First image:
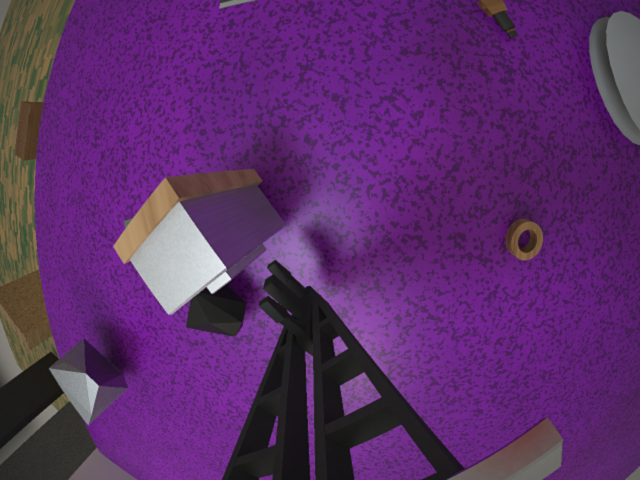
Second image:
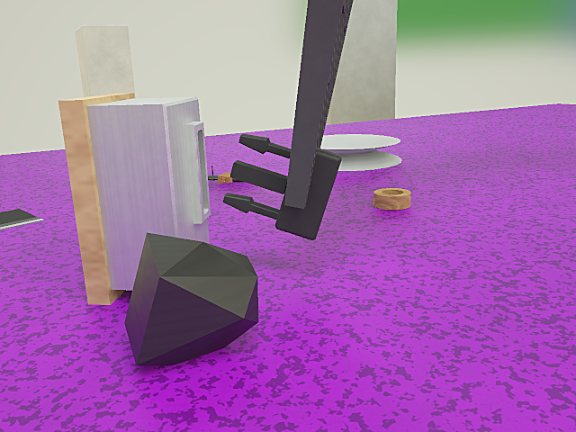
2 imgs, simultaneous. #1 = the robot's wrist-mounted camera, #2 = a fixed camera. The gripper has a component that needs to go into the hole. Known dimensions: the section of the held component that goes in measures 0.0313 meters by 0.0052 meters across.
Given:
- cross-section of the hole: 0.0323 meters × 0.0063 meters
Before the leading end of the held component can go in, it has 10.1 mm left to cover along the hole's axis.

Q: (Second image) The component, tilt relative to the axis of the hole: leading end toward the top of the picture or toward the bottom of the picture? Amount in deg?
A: up, 18 degrees
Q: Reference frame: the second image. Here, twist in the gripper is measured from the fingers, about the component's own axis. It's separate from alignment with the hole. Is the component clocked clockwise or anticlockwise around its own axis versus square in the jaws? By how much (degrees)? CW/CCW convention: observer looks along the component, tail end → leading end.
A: anticlockwise, 8 degrees
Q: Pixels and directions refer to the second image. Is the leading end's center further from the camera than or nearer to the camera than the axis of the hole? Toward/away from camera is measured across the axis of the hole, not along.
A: further
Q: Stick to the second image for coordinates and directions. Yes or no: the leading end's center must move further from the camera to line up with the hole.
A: no
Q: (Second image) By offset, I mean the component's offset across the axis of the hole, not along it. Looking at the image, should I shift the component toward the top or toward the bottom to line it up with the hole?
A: Shift it toward the bottom of the image.
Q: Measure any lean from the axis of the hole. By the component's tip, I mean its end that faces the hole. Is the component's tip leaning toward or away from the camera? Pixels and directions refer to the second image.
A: It's leaning toward the camera.
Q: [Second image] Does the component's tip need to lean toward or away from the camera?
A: It needs to lean away from the camera.
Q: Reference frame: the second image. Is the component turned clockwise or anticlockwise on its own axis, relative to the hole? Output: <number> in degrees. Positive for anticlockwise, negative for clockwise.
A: 0
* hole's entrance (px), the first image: (242, 269)
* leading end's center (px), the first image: (267, 281)
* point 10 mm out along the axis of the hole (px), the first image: (256, 287)
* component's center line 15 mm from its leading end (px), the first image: (291, 301)
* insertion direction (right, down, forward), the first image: [-0.59, -0.80, -0.11]
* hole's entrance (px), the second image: (203, 172)
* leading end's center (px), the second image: (232, 168)
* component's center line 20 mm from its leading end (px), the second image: (281, 183)
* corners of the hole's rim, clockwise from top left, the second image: (197, 131), (202, 129), (208, 210), (204, 214)
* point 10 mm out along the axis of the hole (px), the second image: (228, 172)
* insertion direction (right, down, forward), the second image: [-0.99, -0.01, 0.15]
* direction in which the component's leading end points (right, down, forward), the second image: [-0.95, -0.31, 0.05]
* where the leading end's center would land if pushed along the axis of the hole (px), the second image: (208, 168)
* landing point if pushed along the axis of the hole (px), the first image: (252, 261)
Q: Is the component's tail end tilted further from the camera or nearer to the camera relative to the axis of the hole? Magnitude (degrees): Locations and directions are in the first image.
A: further, 16 degrees
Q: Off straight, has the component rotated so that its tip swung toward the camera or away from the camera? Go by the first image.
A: Toward the camera
